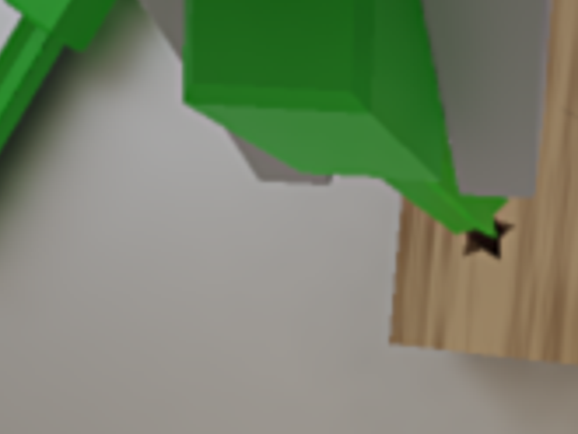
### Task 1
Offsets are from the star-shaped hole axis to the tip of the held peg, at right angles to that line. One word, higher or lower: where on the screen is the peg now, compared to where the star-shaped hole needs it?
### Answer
higher

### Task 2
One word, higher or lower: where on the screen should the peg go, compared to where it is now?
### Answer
lower
